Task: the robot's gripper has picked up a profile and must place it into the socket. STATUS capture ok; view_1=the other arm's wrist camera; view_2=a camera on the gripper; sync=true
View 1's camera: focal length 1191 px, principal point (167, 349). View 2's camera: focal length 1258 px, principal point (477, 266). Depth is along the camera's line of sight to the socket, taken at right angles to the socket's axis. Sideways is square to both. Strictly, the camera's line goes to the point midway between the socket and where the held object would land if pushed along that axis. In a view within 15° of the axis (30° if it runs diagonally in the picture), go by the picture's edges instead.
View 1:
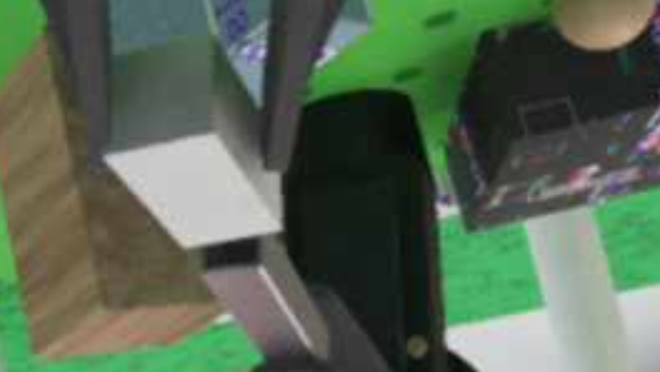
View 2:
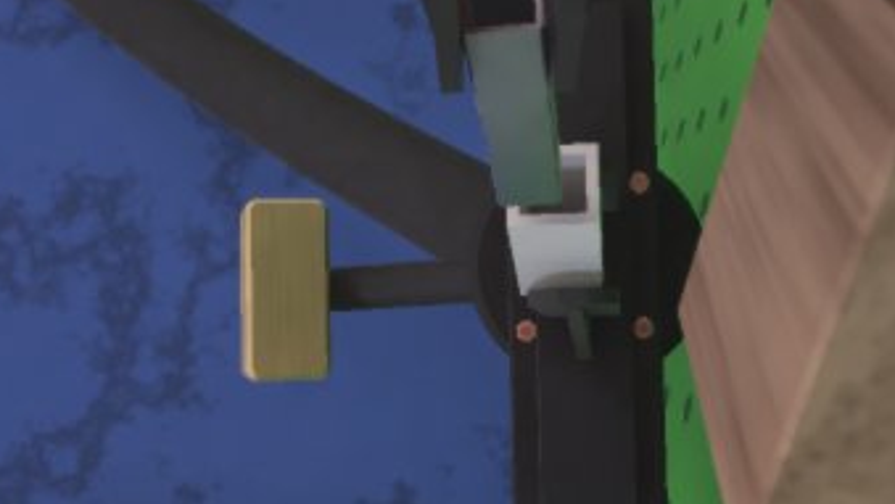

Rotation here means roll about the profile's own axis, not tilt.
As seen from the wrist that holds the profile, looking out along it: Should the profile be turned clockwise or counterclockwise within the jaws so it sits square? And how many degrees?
0°
